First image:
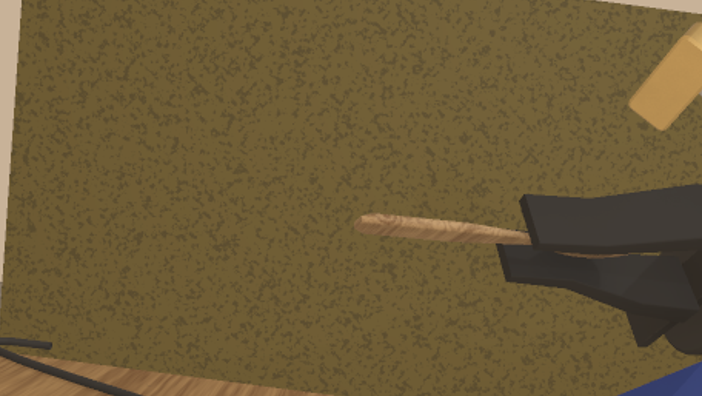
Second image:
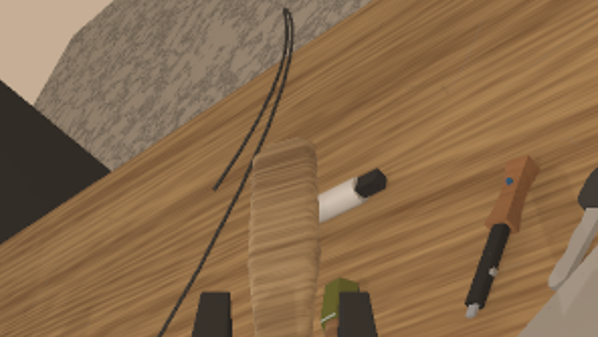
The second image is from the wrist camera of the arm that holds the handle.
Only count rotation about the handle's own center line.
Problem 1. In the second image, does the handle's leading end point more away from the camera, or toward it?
away
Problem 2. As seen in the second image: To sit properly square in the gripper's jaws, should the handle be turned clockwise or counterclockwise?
clockwise
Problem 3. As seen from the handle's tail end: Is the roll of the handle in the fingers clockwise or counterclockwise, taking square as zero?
counterclockwise
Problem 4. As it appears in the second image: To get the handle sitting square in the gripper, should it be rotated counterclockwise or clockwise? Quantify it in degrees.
clockwise, 18 degrees
